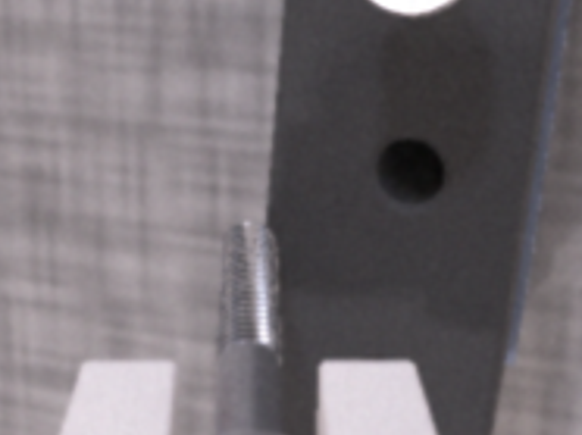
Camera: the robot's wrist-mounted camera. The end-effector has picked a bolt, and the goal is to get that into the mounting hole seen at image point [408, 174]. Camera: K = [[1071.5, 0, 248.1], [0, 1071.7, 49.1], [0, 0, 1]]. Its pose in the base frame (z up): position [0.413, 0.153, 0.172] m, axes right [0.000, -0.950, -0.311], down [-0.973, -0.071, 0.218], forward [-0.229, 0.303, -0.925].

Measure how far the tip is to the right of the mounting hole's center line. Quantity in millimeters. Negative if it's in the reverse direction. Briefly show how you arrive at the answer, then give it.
Tip at (248, 244), mounting hole at (408, 174)
Gap along the axis ≈ 2.7 mm
Pushed straight in, it lands at (256, 235)
Its miss has a component of 152.3 px to the left
Scale that way ≈ 9.18 px/mm
Offset = 152.3 / 9.18 = 16.6 mm
So: -16.6

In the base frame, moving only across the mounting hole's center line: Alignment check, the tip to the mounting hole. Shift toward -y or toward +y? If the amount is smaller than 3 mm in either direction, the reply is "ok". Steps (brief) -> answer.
Move to the right ≈ 16.6 mm, along [0.00, -1.00, 0.00]
Move toward the bottom of the picture ≈ -8.9 mm, along [-1.00, 0.00, 0.00]
y: 16.6 × -1.0 + -8.9 × 0.0 = -16.6 mm
So: -y

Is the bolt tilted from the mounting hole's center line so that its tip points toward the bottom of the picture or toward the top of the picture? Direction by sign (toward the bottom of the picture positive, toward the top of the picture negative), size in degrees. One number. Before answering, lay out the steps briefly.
Tip at (248, 244)
20 mm back along its center line: (248, 363)
If it were straight, that would be at (179, 329)
The difference has a component of 29.7 px toward the bottom of the picture
At about 10.06 px/mm, that's 29.7 / 10.06 = 3.0 mm
Its tail end leans asin(3.0 / 20) = 9° that way, so its tip points toward the top of the picture
So: -9

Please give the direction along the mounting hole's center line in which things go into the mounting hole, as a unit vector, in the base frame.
[0.00, 0.00, -1.00]

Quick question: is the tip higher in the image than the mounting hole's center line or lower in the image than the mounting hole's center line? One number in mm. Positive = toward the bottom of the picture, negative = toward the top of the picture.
8.9

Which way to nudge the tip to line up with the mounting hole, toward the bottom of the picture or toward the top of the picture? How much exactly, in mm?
up, 8.9 mm

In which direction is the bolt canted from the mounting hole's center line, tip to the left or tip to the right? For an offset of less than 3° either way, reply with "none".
left

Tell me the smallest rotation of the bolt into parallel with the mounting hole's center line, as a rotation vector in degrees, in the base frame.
[-18, 9, 0]

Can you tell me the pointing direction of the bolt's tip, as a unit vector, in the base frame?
[0.15, 0.31, -0.94]
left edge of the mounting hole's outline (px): (374, 170)
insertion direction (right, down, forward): [0.31, -0.22, 0.93]
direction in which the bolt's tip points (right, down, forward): [0.00, -0.37, 0.93]
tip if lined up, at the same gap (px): (404, 182)
